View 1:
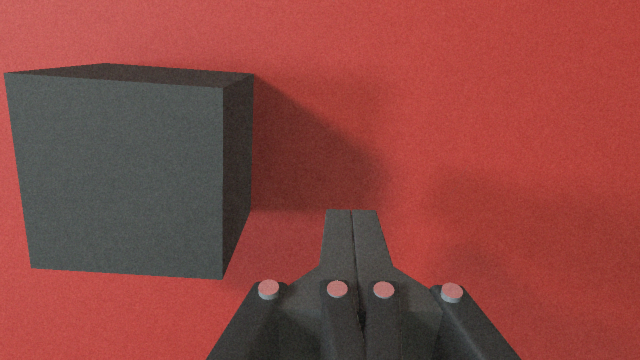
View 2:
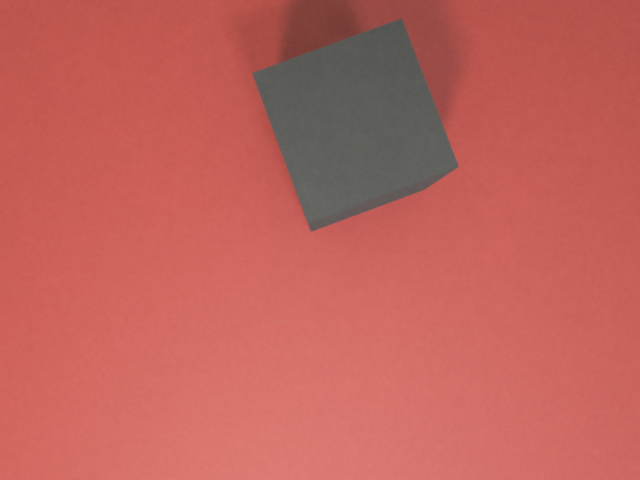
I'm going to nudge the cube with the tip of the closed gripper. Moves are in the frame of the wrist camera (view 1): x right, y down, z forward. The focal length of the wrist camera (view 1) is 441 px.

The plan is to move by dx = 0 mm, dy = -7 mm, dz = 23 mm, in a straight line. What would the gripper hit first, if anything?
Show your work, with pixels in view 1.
Path of the gripper's tip: (349, 234) to (344, 205)
Height above the table: 43 mm to 19 mm
Nothing is in the way.
Answer: Nothing
